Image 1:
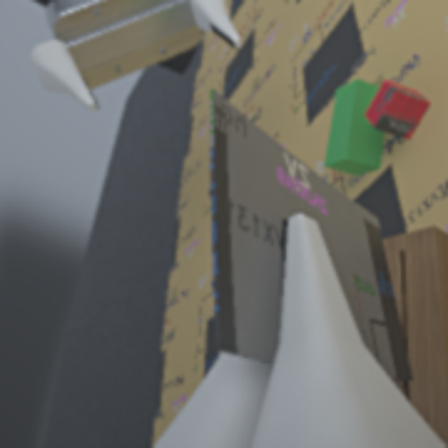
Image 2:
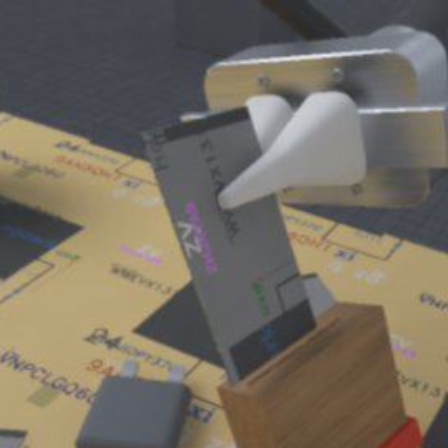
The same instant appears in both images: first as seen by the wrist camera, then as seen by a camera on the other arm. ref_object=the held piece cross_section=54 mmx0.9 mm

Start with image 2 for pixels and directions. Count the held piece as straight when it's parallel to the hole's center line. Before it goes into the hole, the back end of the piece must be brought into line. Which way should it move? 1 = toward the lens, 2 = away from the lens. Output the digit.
1
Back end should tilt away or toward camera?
toward
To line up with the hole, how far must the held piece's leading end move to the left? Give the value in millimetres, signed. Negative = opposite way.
-7.8
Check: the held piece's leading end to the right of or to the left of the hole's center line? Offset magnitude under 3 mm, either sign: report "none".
Left
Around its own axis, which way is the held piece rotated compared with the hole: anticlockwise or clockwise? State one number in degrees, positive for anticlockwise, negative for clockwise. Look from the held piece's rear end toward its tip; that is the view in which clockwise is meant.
8
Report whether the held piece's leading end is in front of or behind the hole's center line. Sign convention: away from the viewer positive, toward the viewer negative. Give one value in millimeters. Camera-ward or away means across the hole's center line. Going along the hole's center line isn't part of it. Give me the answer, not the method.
-8.2
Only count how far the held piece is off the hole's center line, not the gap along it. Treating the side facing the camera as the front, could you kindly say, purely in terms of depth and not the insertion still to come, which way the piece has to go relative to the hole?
Toward the back
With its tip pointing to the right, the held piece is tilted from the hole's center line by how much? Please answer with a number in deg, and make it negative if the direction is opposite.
3
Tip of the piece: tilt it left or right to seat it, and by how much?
Left by 3°
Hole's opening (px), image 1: (404,333)
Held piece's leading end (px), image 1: (393,296)
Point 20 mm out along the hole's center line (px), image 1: (366,322)
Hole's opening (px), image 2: (297,349)
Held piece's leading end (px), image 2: (277,355)
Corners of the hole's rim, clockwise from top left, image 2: (248,382), (337,318), (340,318), (251,383)
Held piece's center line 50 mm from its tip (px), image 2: (233,223)
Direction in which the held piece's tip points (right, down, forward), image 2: [0.29, 0.90, 0.32]
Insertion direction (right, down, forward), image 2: [0.23, 0.86, 0.45]
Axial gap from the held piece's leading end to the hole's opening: 3.5 mm
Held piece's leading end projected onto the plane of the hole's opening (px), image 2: (279,363)
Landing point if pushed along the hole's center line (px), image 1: (399,299)
